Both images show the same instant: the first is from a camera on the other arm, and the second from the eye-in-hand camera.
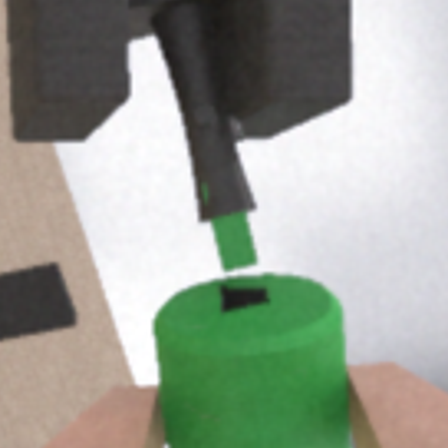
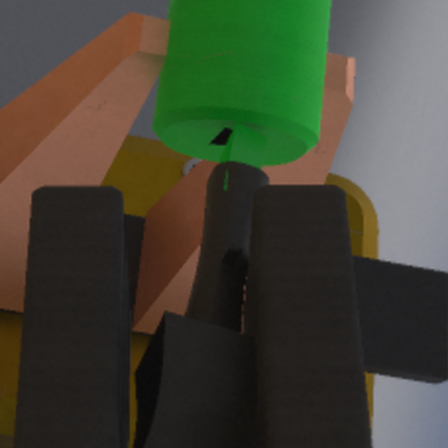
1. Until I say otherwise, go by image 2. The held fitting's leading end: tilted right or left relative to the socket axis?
Right

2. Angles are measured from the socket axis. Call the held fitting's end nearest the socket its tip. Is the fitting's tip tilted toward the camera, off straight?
No.

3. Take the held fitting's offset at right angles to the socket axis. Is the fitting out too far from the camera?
No

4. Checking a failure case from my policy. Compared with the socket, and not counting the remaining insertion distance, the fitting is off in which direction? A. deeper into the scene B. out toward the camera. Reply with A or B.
B
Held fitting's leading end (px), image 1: (240, 269)
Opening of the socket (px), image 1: (244, 297)
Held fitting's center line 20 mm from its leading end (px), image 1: (186, 44)
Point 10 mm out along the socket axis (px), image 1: (234, 182)
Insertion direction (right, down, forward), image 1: [0.09, 0.92, 0.38]
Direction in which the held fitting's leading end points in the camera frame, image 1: [0.24, 0.97, 0.06]
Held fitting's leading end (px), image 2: (245, 142)
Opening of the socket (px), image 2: (237, 139)
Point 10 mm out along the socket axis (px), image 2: (225, 240)
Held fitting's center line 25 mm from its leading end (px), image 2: (199, 386)
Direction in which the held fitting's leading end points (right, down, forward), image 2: [0.20, -0.72, 0.67]
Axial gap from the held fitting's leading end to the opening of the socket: 1.2 mm
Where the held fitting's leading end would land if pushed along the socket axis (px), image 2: (246, 130)
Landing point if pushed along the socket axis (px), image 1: (242, 282)

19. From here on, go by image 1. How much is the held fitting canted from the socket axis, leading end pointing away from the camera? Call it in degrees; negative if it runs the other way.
-19

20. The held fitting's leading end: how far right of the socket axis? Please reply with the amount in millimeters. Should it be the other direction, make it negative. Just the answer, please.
-0.1
